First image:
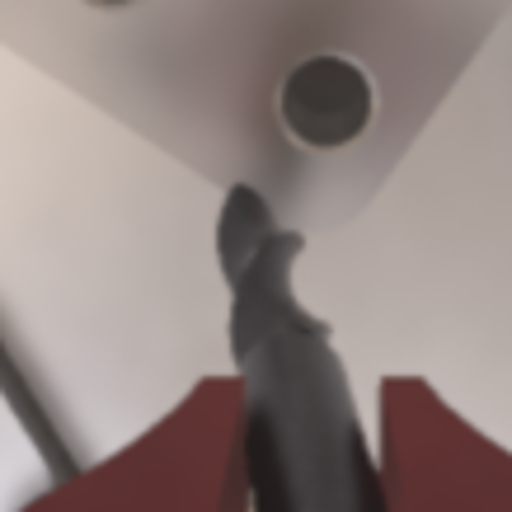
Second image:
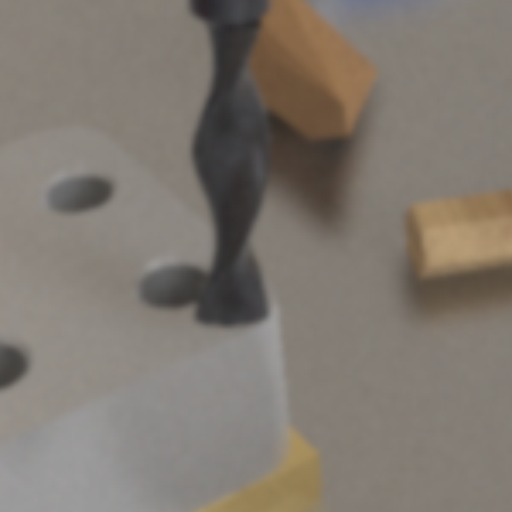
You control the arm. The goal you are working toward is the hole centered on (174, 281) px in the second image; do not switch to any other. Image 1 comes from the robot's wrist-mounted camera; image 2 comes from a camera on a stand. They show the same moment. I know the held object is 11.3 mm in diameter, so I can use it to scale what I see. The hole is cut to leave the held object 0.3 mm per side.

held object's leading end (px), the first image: (255, 220)
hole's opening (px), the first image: (327, 104)
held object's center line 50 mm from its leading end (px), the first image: (291, 382)
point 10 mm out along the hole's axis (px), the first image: (327, 121)
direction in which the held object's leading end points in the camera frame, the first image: [-0.11, -0.49, 0.86]
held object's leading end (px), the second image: (231, 317)
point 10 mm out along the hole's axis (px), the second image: (167, 229)
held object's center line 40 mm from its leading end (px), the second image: (229, 73)
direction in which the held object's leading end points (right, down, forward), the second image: [0.03, 0.90, 0.43]
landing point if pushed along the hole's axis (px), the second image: (233, 337)
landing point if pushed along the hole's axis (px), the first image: (256, 212)
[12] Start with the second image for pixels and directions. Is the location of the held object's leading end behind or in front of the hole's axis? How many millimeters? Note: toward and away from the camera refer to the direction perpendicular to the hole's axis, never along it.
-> in front, 15.3 mm
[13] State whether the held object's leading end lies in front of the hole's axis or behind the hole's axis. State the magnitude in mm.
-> in front, 15.3 mm
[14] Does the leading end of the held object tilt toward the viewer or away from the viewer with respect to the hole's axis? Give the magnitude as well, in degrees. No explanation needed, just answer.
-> toward, 4 deg
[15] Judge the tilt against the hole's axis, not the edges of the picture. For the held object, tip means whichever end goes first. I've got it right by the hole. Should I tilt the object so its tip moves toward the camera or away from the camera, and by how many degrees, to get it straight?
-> Tip away from the camera, 4°
